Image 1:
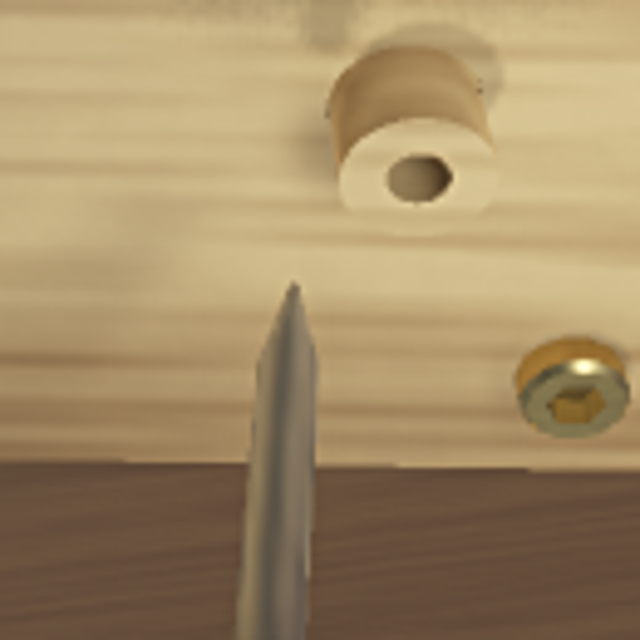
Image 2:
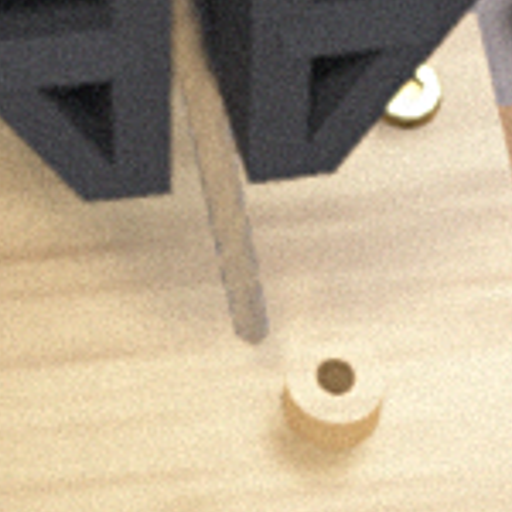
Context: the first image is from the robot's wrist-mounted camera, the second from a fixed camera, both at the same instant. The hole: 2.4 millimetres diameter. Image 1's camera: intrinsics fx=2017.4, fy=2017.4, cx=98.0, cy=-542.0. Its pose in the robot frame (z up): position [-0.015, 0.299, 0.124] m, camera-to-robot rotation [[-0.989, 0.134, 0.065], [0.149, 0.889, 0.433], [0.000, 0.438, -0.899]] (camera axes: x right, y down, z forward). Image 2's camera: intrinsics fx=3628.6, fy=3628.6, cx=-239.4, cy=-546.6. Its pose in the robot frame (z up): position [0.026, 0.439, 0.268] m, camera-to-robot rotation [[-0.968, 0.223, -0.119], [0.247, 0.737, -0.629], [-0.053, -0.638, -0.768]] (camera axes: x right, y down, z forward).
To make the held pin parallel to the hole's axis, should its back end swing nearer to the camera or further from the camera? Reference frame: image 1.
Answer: Nearer
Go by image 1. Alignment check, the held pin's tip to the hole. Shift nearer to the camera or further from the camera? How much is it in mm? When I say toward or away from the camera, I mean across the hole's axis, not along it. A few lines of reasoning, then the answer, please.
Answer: Image 1: tip at [294, 284], hole at [419, 178]
Image 2: tip at [255, 344], hole at [335, 376]
Let g be the gap along the axis, d the offset away from image 1's camera, and s the offset to the right in image 1
s ≈ -4.8 mm
In image 1 it looks 2.7 mm out along the axis: 0.72 g + 0.69 d + 0.03 s = 2.7
In image 2 it looks 0.9 mm out along the axis: 0.44 g - 0.79 d + 0.44 s = 0.9
Solving: g = 5.0 mm, d = -1.1 mm
Final answer: 1.1 mm further
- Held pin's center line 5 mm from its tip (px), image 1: [284, 423]
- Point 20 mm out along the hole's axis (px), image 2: [361, 211]
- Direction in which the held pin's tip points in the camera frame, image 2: [0.18, 0.53, 0.83]
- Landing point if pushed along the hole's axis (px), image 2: [251, 382]
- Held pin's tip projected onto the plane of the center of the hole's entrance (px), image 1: [282, 173]
